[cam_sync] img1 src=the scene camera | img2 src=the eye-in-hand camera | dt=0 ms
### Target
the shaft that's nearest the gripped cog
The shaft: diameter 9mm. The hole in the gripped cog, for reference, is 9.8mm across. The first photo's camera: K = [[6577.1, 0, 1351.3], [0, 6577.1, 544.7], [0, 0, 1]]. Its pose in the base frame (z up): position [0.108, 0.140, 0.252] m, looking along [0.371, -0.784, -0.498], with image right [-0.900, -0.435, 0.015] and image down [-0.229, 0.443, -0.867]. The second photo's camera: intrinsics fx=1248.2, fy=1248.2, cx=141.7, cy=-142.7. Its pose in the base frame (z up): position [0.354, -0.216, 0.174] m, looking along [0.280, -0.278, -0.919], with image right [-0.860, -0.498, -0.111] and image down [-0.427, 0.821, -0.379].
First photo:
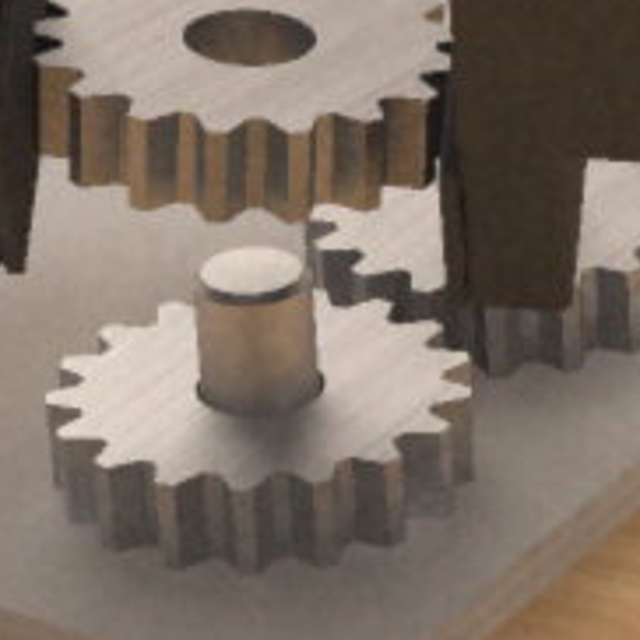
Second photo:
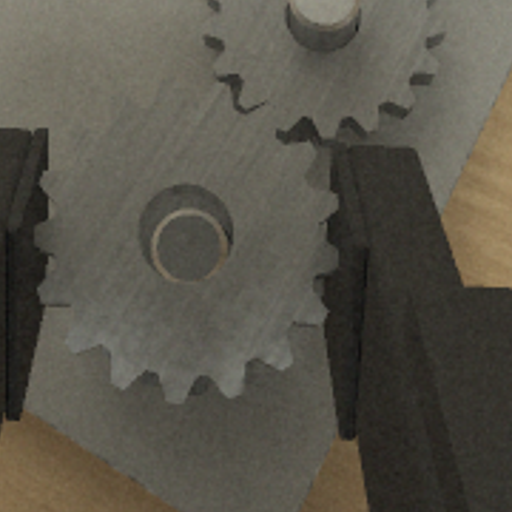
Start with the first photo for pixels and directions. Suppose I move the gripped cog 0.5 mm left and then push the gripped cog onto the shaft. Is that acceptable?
Not yet. Tilt the gripped cog's top 5 deg left, pivoting on its lower end. Then make that move, and slide it straight on.
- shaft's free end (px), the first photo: (251, 270)
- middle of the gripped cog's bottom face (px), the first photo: (248, 127)
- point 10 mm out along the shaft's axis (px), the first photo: (242, 151)
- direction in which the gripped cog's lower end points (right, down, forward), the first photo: [-0.10, 0.87, 0.49]
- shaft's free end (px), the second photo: (188, 247)
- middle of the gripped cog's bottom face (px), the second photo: (185, 240)
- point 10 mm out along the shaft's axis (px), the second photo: (181, 238)
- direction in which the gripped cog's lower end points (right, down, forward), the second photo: [0.03, 0.39, 0.92]
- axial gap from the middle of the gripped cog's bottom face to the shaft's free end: 12.2 mm
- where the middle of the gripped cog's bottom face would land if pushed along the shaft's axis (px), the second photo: (193, 250)
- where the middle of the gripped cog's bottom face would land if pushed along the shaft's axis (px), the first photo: (259, 272)
